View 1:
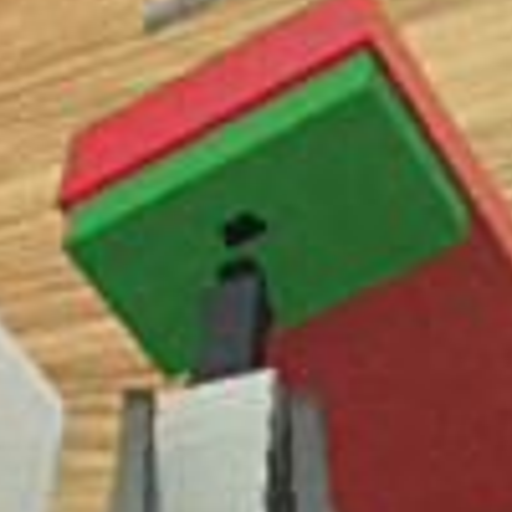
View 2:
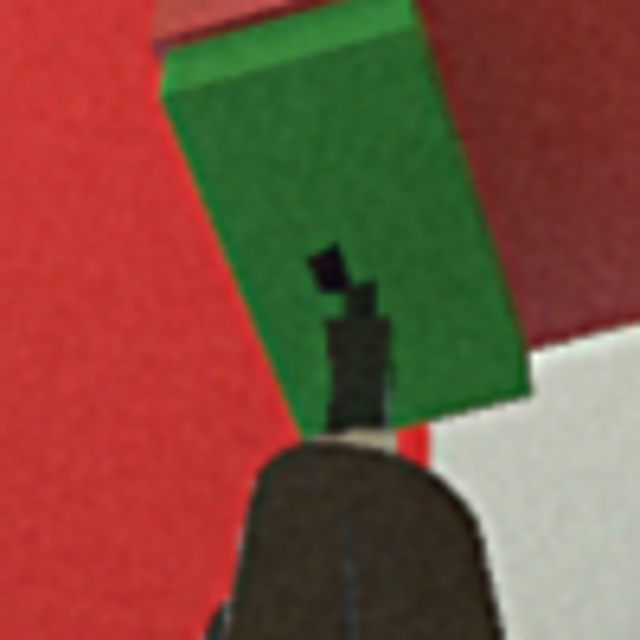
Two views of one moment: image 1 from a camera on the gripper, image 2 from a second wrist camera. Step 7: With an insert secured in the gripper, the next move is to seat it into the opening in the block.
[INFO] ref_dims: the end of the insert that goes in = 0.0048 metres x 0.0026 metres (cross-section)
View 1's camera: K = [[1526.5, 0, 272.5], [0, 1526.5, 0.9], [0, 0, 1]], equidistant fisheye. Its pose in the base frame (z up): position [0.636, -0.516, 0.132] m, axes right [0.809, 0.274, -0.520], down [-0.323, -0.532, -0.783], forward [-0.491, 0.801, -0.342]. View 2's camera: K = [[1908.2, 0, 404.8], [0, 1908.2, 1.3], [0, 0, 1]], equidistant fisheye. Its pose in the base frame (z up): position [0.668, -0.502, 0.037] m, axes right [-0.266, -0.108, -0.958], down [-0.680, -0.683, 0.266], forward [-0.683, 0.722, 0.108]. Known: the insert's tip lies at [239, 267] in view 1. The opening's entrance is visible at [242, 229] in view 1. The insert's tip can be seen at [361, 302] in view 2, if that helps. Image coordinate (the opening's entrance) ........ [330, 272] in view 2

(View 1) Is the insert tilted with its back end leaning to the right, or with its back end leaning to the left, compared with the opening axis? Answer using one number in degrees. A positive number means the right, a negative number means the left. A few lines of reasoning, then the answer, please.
Leading end at [239, 267]
30 mm back along its center line: [220, 464]
If it were straight, that would be at [232, 465]
The difference has a component of 11.9 px to the left
At about 12.07 px/mm, that's 11.9 / 12.07 = 1.0 mm
Its back end leans asin(1.0 / 30) = 2° that way, so its leading end points to the right
So: -2
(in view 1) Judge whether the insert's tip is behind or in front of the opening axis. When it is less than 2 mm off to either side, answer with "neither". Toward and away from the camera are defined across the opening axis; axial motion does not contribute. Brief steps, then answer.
View 1: leading end at [239, 267], opening at [242, 229]
View 2: leading end at [361, 302], opening at [330, 272]
Let g be the gap along the axis, d the offset away from view 1's camera, and s the offset to the right in view 1
s ≈ -0.1 mm
In view 1 it looks 3.8 mm out along the axis: 0.53 g + 0.85 d = 3.8
In view 2 it looks 2.5 mm across the axis (right is positive): 0.97 d + 0.25 s = 2.5
Solving: g = 3.0 mm, d = 2.6 mm
So: behind
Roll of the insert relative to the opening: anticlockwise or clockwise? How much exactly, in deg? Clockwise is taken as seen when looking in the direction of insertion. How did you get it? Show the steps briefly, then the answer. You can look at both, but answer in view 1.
Across its leading end, its midline runs from [217, 273] to [262, 262]
Matched to the opening, that would run from [219, 277] to [259, 257]
So it's rolled about 13° clockwise
So: 13 degrees clockwise
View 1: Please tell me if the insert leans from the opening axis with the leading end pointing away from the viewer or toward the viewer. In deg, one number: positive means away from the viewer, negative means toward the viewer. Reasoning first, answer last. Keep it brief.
If it were straight, the insert would be seen about 34° from end-on
It's seen about 34° from end-on
Its back end leans 34 - 34 = 0°
So: 0
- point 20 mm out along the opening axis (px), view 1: [237, 348]
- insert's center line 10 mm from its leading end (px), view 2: [359, 381]
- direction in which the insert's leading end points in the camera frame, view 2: [-0.01, -0.46, 0.89]
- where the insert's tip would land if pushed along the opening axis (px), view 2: [361, 281]
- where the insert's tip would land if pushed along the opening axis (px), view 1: [240, 251]
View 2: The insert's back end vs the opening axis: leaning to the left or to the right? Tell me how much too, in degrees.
1 degree left
